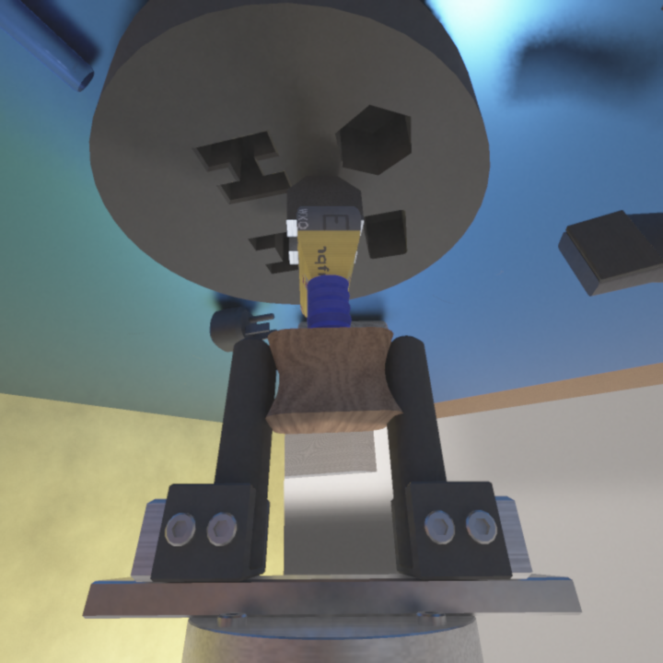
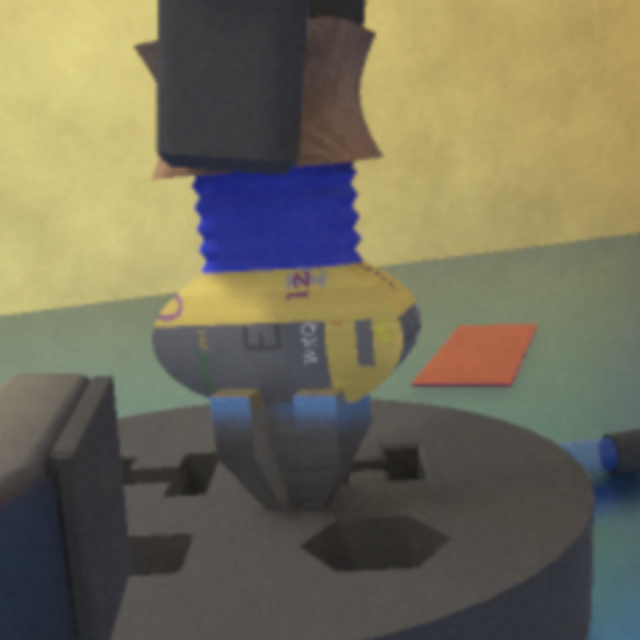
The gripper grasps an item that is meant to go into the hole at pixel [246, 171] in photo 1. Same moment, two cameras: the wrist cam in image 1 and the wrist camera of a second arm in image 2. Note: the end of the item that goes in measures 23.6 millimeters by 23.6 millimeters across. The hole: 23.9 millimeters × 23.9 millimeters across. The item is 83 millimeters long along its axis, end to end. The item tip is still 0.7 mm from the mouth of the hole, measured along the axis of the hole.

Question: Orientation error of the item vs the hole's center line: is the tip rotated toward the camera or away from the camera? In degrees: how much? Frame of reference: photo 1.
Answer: 1° toward
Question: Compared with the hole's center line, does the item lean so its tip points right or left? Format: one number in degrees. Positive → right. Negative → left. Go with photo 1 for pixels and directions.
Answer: 0
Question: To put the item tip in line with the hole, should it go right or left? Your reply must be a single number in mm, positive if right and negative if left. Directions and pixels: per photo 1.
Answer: -26.2
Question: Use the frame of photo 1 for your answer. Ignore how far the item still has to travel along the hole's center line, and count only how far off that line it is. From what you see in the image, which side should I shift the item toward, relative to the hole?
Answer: The left
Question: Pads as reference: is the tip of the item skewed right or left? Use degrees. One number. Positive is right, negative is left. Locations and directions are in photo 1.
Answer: -2
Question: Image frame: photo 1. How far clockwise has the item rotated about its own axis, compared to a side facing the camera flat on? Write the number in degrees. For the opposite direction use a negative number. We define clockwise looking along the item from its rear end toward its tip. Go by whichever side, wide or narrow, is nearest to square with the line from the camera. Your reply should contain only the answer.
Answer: 4
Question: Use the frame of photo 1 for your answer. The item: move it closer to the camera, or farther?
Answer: Closer
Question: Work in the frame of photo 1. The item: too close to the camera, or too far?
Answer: Too far
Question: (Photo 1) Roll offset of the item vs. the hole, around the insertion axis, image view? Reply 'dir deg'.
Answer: cw 16
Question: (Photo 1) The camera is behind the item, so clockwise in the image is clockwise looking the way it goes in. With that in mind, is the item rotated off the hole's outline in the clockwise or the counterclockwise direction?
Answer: It's rotated off in the clockwise direction.
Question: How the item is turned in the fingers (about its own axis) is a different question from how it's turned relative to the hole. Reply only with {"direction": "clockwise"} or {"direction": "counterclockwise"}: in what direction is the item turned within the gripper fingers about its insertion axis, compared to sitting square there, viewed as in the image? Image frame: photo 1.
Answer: {"direction": "clockwise"}
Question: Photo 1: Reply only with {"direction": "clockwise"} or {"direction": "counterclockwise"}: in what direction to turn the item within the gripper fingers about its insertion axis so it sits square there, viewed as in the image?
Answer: {"direction": "counterclockwise"}
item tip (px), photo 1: (321, 188)
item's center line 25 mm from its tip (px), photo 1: (324, 245)
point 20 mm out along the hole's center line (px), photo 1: (243, 217)
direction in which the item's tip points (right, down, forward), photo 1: [-0.04, -0.92, 0.39]
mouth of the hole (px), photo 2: (367, 462)
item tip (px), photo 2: (303, 500)
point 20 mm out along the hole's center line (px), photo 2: (362, 373)
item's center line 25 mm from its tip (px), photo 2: (291, 376)
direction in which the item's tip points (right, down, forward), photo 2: [0.09, 0.95, 0.30]
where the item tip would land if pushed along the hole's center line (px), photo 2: (303, 504)
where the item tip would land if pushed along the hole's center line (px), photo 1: (321, 186)
